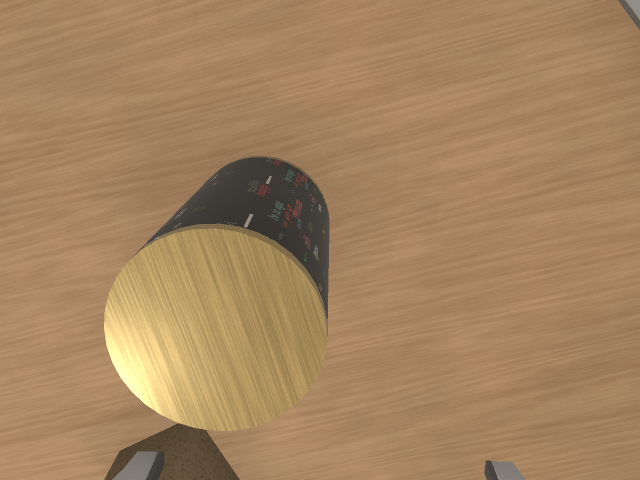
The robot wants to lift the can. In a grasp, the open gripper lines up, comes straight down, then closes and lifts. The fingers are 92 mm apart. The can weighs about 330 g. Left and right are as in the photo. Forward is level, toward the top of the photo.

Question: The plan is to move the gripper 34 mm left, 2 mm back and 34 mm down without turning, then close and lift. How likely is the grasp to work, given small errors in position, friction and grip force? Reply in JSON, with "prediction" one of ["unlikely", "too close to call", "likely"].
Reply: {"prediction": "unlikely"}

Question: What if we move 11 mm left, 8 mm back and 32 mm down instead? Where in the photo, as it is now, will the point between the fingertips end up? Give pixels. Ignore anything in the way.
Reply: (291, 419)

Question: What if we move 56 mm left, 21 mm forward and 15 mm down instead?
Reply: (139, 367)

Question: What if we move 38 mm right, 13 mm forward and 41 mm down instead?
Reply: (434, 353)

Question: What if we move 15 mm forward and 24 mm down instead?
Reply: (325, 372)
